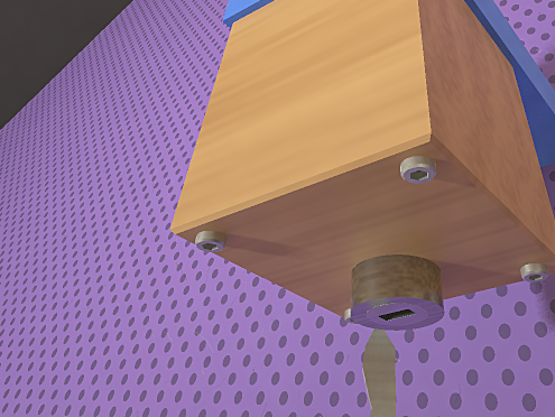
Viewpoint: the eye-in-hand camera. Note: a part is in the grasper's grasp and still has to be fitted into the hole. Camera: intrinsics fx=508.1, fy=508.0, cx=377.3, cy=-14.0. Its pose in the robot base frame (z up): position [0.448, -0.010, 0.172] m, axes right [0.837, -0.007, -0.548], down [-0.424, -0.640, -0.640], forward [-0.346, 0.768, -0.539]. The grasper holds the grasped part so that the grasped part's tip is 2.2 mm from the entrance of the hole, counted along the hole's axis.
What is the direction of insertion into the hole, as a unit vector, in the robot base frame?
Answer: [0.00, 1.00, 0.00]
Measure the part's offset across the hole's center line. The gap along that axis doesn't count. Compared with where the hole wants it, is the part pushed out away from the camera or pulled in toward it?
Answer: Pushed out
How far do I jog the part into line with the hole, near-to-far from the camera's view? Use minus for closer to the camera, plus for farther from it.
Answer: -2.6 mm
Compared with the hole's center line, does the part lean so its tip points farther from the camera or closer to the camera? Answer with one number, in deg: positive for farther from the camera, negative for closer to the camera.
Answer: +8
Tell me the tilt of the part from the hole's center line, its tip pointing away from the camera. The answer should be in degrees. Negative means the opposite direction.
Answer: +8
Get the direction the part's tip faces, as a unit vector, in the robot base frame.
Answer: [-0.06, 0.99, -0.13]
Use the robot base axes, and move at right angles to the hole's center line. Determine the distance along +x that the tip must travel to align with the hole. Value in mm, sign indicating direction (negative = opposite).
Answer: +4.5
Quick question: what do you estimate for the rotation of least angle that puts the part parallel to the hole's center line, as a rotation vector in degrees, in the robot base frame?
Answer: [7, 0, -3]
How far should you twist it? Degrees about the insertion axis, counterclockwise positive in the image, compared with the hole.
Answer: +33
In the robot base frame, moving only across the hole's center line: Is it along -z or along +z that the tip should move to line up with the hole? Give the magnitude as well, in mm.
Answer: 0.2 mm +z
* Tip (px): (378, 332)
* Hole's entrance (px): (397, 314)
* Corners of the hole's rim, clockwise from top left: (377, 315), (408, 308), (416, 313), (386, 320)
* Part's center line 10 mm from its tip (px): (377, 394)
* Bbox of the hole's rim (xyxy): [377, 308, 416, 320]
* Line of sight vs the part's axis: 66°
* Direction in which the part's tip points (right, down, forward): [0.01, -0.53, 0.85]
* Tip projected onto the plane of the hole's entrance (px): (378, 319)
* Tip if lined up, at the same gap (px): (397, 327)
